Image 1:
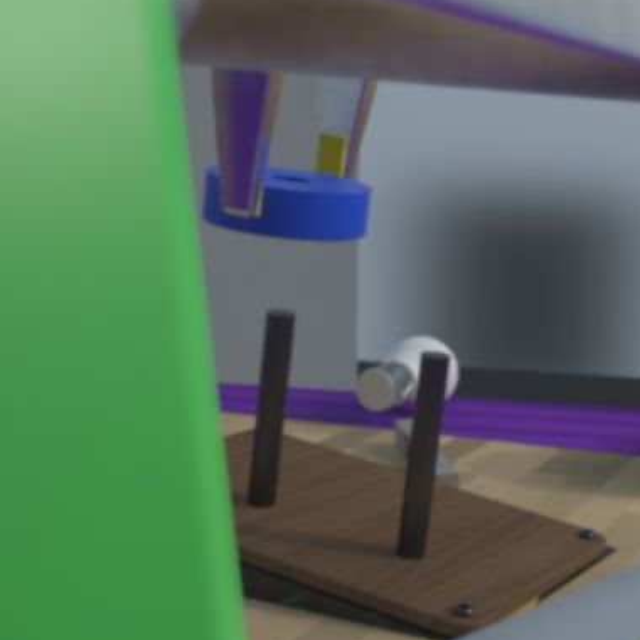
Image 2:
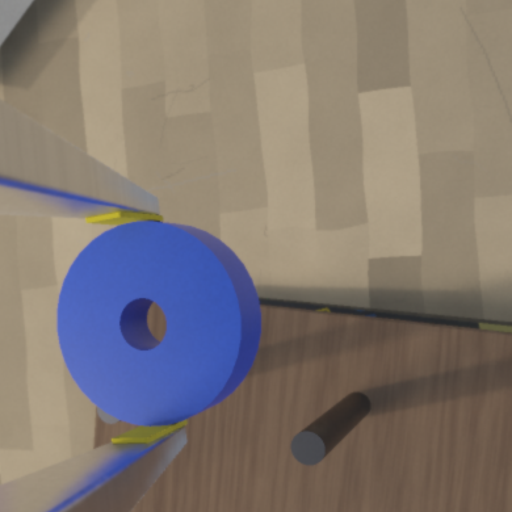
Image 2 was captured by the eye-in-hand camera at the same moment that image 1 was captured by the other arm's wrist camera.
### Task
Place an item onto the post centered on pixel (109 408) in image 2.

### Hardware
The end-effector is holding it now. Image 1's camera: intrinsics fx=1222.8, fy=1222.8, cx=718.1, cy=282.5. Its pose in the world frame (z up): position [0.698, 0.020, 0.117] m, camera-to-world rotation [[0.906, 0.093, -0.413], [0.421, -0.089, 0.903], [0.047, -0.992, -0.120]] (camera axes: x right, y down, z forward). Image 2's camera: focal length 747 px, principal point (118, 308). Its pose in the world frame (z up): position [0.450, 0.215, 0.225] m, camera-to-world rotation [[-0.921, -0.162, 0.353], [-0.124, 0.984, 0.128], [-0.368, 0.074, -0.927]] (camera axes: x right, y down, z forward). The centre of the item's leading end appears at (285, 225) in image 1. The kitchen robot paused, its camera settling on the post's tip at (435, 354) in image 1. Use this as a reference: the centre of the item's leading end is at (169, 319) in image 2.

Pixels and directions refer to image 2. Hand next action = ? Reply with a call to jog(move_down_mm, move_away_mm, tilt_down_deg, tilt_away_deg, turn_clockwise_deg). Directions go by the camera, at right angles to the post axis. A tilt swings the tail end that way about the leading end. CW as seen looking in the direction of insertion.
jog(14.5, 35.1, 0, 0, 0)

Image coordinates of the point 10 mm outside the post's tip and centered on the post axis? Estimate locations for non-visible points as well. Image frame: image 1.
(440, 315)

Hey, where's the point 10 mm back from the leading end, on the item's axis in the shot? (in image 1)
(290, 182)

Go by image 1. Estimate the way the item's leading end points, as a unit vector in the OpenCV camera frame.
[-0.16, 0.97, 0.16]

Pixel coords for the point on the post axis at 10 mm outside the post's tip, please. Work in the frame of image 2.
(88, 416)

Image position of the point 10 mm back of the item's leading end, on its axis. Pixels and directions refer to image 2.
(145, 323)

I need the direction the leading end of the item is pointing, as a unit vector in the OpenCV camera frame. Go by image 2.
[0.48, -0.06, 0.88]

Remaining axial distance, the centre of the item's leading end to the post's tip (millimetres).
28.6 mm

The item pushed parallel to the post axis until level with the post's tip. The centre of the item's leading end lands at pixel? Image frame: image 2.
(223, 310)

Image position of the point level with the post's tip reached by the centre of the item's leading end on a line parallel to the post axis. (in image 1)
(273, 345)
